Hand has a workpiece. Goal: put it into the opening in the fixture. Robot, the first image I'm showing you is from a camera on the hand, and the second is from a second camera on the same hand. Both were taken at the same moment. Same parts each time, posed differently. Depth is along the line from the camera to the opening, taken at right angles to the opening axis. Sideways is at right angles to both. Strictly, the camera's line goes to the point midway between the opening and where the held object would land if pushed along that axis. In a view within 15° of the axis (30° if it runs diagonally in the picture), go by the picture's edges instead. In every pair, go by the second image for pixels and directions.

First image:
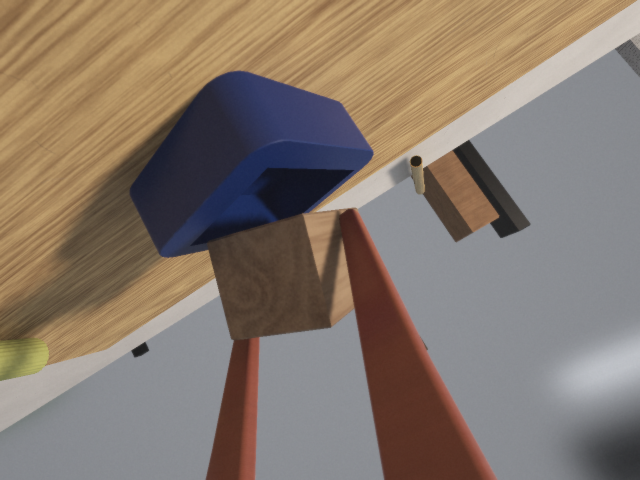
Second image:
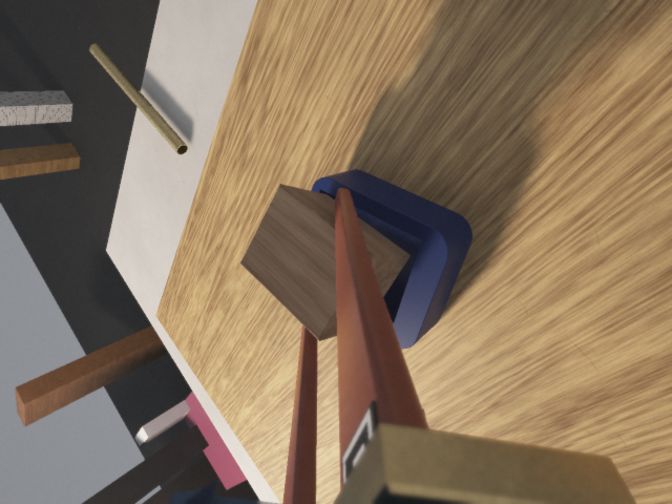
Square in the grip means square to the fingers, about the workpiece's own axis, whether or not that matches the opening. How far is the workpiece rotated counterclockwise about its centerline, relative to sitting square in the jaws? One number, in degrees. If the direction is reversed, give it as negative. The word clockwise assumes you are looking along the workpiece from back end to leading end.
-1
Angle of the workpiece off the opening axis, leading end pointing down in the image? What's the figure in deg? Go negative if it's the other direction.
13
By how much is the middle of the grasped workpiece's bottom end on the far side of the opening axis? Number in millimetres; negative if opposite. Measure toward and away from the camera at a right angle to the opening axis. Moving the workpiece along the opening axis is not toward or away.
0
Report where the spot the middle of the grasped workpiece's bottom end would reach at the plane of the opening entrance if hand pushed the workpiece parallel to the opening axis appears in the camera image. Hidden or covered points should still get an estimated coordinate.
(355, 254)
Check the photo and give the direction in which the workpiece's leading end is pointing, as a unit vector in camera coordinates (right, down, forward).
[0.55, 0.01, 0.83]
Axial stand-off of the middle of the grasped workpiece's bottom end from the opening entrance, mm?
8 mm

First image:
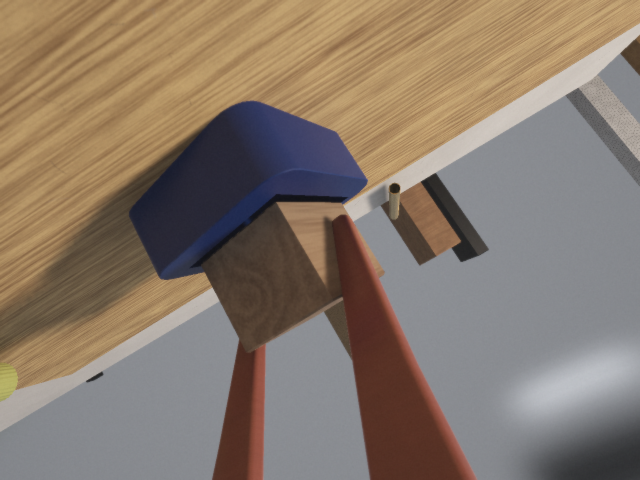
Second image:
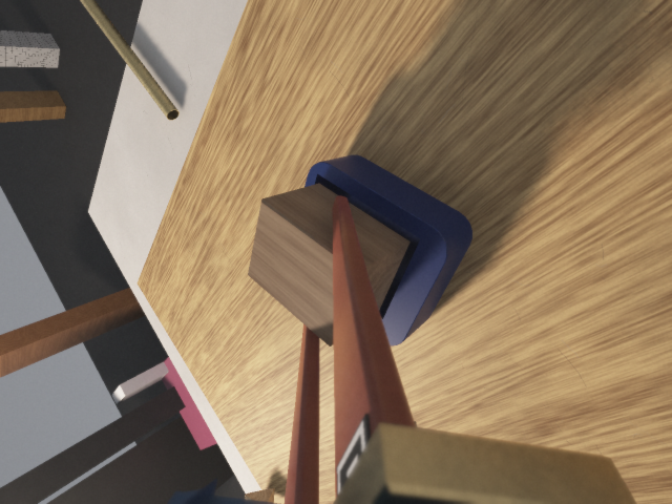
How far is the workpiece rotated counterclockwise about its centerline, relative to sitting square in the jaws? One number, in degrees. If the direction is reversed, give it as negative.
0
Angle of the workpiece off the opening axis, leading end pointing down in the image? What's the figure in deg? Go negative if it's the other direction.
0
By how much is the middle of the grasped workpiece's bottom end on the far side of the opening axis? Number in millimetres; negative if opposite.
0
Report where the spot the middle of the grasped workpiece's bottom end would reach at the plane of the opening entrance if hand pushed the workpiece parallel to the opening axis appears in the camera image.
(350, 246)
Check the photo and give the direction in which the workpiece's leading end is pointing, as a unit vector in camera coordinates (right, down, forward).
[0.64, -0.30, 0.71]
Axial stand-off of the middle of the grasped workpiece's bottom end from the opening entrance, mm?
0 mm
